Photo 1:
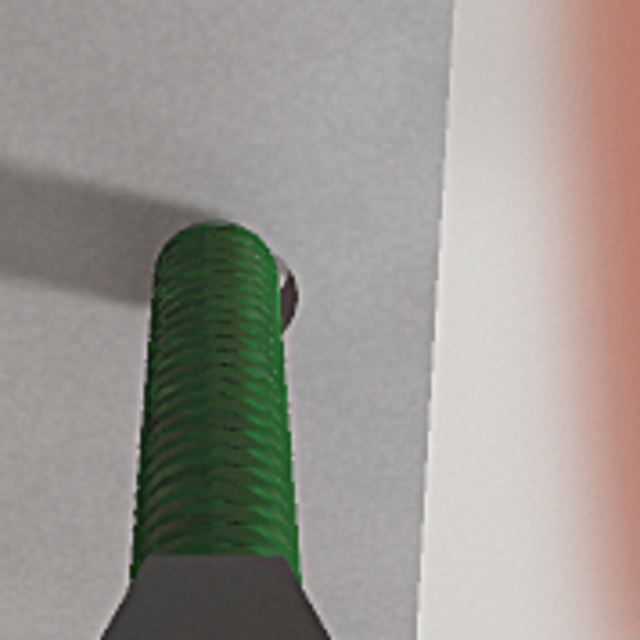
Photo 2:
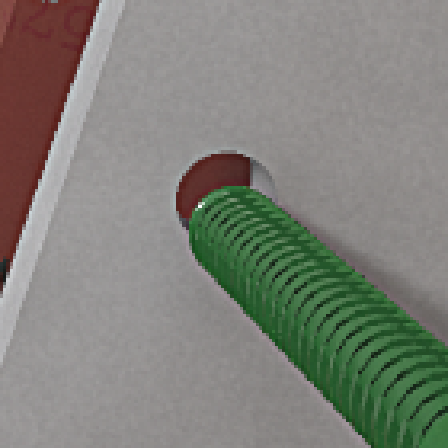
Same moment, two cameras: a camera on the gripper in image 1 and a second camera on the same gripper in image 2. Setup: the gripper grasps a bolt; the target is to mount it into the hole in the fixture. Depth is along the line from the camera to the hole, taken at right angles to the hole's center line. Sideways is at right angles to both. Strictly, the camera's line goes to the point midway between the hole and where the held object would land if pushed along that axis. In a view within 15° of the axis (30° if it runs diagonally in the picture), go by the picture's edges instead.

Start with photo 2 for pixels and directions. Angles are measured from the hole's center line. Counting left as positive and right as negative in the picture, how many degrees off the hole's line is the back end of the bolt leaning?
-3°
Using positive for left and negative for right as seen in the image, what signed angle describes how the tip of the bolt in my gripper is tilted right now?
3°
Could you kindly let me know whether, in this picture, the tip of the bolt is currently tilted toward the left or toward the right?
The tip is tilted toward the left.
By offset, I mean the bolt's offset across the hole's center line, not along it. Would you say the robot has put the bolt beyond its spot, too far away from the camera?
Yes
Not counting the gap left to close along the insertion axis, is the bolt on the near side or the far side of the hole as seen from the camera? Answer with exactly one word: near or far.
far
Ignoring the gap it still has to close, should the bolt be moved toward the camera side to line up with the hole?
Yes
